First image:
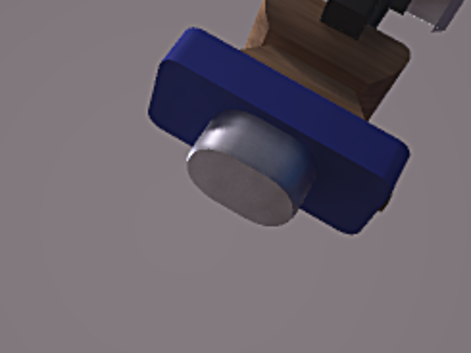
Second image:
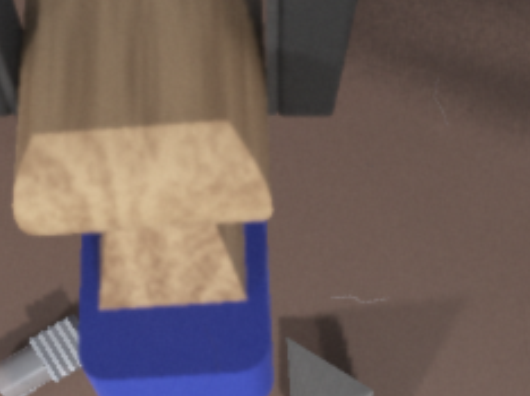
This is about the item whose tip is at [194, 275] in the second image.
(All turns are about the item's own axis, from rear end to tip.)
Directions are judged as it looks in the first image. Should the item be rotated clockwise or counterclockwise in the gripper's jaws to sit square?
counterclockwise

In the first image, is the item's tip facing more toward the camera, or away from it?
toward

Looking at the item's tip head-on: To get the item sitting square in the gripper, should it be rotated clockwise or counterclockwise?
counterclockwise

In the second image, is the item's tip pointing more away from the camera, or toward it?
away

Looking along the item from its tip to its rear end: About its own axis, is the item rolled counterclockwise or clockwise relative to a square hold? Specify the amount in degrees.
2 deg clockwise

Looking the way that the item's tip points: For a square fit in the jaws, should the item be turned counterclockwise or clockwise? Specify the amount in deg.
2 deg clockwise
